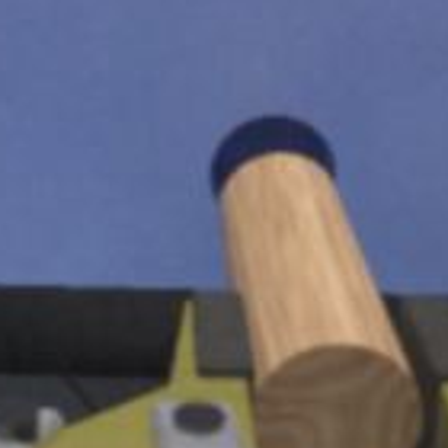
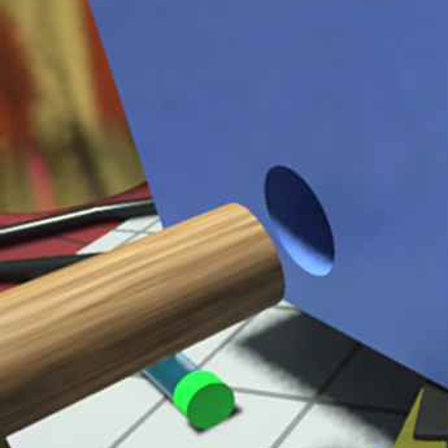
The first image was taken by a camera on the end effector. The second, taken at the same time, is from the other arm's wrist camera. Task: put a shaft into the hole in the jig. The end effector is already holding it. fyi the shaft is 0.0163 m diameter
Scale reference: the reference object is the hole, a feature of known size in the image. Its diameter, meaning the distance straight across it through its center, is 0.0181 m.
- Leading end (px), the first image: [279, 210]
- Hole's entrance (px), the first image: [272, 175]
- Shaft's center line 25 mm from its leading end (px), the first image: [300, 289]
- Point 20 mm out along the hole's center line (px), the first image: [287, 229]
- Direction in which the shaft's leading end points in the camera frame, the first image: [-0.01, -0.33, 0.94]
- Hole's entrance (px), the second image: [298, 221]
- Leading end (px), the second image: [252, 254]
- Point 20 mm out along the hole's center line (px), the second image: [177, 273]
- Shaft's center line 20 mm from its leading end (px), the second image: [122, 312]
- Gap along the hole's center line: 9 mm
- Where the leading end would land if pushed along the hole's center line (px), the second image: [301, 233]
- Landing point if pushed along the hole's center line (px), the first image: [273, 188]
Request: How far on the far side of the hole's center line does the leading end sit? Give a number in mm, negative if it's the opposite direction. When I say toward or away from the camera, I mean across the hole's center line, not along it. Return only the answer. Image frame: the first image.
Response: 2
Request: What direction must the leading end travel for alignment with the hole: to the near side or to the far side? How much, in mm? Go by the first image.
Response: 2 mm to the near side
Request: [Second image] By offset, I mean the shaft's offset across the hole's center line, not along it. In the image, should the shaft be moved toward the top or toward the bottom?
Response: Top
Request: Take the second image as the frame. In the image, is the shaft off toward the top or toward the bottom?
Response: Bottom
